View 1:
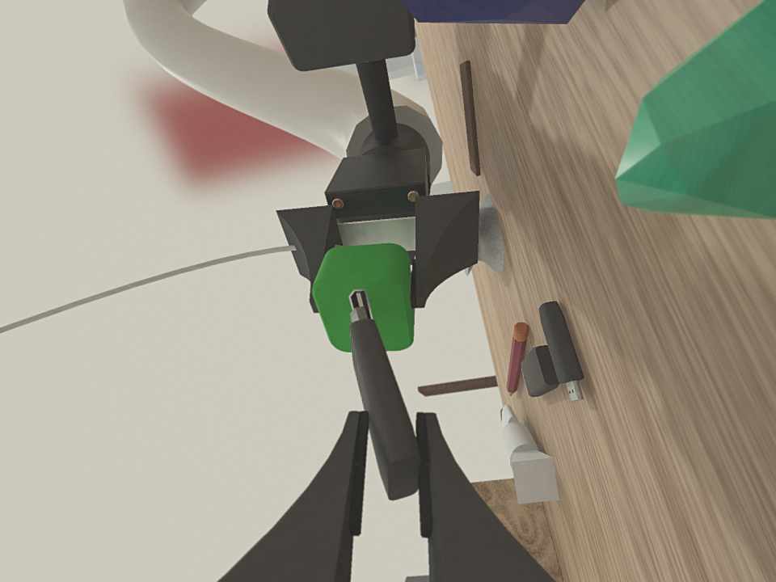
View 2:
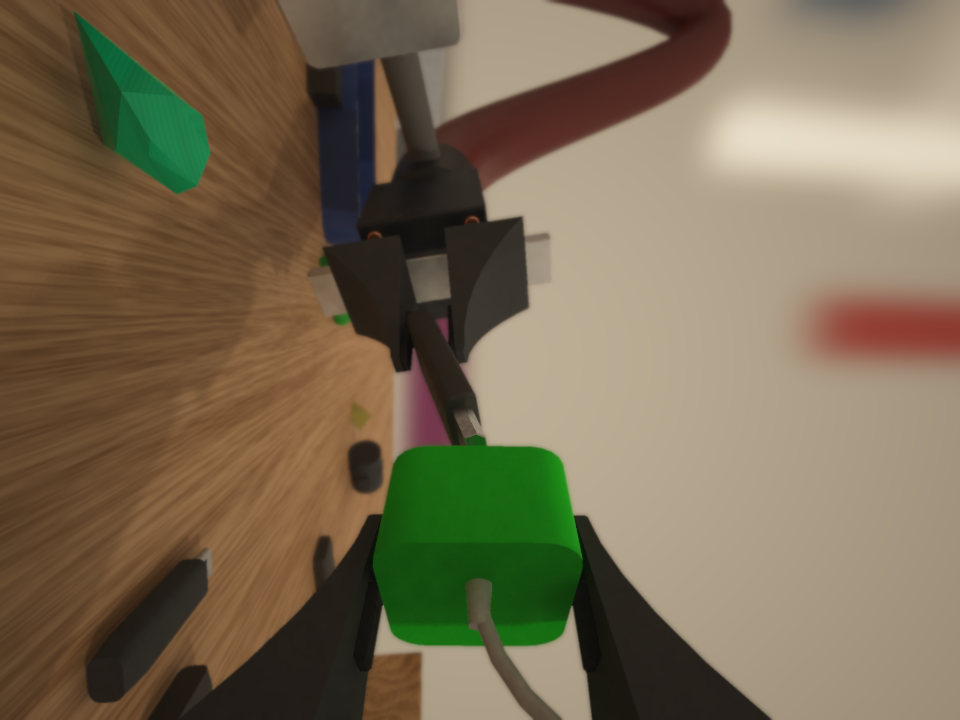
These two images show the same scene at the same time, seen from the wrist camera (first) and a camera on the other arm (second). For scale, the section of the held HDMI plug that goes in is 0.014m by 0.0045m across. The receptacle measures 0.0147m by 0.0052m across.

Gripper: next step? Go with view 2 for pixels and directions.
Swing the held HDMI plug's back end 20.1° to the right, pivoting on its tip. Turn it 8.0° anticlockwise, as seen from its back end. Then push it straight in.
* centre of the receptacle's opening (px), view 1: x=361, y=307
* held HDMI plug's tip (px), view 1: x=357, y=323
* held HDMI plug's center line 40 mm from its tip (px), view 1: x=391, y=436
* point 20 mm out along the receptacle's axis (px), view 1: x=351, y=354
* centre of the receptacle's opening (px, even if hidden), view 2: x=479, y=484
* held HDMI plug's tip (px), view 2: x=479, y=456
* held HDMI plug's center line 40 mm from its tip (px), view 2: x=430, y=352
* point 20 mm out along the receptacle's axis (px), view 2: x=479, y=413
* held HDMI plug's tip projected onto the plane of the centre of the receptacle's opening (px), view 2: x=479, y=484
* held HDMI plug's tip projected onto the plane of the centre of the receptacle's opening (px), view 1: x=361, y=308

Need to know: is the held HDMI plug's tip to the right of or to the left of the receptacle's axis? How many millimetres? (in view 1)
0 mm

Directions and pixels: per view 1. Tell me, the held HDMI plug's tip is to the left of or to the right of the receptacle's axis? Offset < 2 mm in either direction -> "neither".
neither
